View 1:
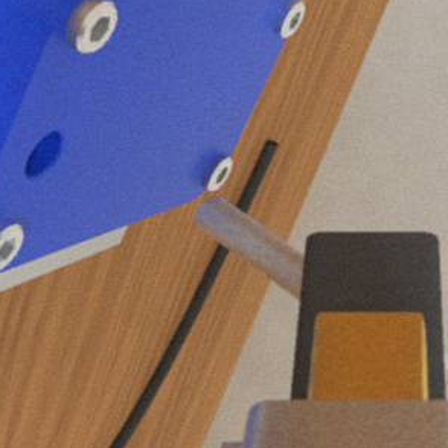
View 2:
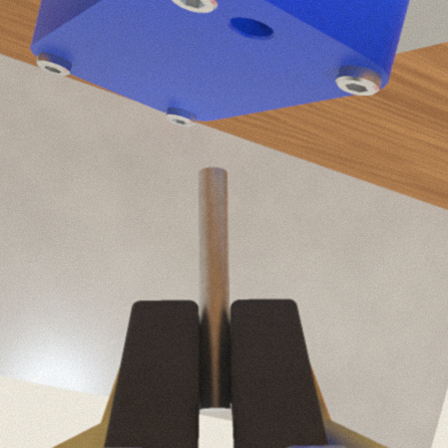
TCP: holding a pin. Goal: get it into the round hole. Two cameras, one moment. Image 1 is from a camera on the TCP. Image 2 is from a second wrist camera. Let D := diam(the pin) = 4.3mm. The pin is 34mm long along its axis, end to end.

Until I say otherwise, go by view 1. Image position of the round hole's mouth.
(45, 155)
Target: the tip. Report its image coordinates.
(209, 211)
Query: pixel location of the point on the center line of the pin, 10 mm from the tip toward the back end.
(268, 254)
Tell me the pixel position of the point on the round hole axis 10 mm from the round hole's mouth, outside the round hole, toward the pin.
(115, 199)
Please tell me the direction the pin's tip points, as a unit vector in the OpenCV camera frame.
[-0.74, -0.41, 0.53]
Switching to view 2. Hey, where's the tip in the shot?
(212, 173)
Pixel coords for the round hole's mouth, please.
(251, 28)
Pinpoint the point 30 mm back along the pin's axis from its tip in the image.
(215, 379)
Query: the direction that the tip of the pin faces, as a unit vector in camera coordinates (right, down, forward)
[-0.01, -0.98, 0.19]
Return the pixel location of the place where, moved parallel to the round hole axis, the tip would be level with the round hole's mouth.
(245, 43)
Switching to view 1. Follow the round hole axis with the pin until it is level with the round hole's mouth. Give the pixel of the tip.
(78, 131)
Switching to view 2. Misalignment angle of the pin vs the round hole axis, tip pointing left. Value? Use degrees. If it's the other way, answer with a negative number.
14
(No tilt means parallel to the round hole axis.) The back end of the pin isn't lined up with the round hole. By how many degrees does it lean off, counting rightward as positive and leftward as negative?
+14°
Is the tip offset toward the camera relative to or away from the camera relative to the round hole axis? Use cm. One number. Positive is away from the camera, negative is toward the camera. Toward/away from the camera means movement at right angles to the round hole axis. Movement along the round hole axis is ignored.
0.6
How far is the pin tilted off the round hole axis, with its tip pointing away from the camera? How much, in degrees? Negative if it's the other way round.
15
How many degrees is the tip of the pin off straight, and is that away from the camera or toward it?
15°, away from the camera
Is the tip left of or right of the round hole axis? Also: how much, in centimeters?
0.0 cm
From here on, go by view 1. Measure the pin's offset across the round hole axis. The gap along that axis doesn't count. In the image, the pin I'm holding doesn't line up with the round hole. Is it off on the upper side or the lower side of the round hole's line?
upper
